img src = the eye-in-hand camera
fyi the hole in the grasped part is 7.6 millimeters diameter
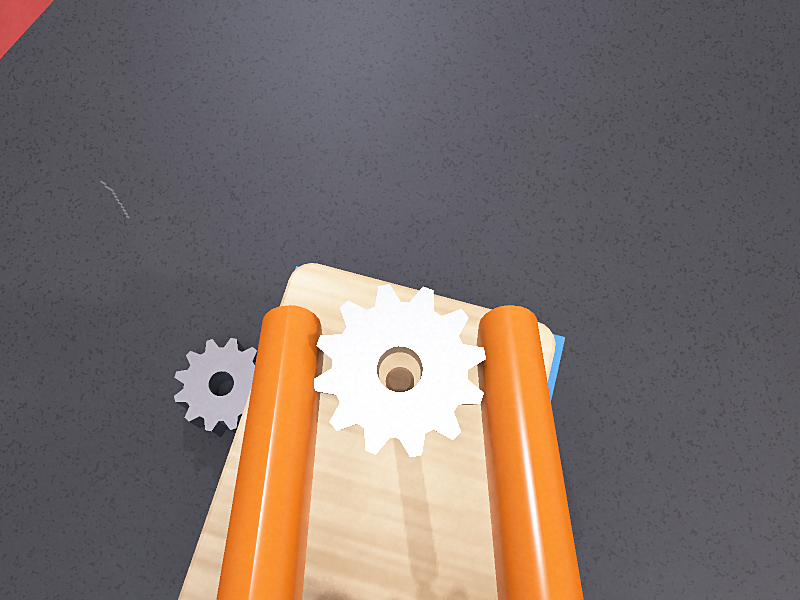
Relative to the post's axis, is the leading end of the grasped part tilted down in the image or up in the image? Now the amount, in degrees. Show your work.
Leading end at (399, 373)
10 mm back along its center line: (399, 370)
If it were straight, that would be at (399, 360)
The difference has a component of 9.8 px down in the image
At about 5.81 px/mm, that's 9.8 / 5.81 = 1.7 mm
Its upper end leans asin(1.7 / 10) = 10° that way, so its leading end points up in the image
Answer: up, 10°
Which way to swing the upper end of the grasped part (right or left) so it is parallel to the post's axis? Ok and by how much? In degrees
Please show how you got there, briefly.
Leading end at (399, 373)
10 mm back along its center line: (399, 370)
If it were straight, that would be at (399, 360)
The difference has a component of 0.5 px right
At about 5.95 px/mm, that's 0.5 / 5.95 = 0.1 mm
Its upper end leans asin(0.1 / 10) = 1° that way, so its leading end points left
Answer: left, 1°
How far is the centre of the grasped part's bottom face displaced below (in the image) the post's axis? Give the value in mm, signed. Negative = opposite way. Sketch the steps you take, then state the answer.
Leading end at (399, 373), post at (399, 380)
Gap along the axis ≈ 9.6 mm
Pushed straight on, it lands at (400, 384)
Its miss has a component of 4.1 px down in the image
Scale that way ≈ 5.11 px/mm
Offset = 4.1 / 5.11 = 0.8 mm
Answer: 0.8
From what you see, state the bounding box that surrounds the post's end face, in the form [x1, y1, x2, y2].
[388, 369, 410, 391]
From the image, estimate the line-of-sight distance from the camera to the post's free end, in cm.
14.9 cm
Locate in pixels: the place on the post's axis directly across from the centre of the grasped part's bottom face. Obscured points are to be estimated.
(399, 368)
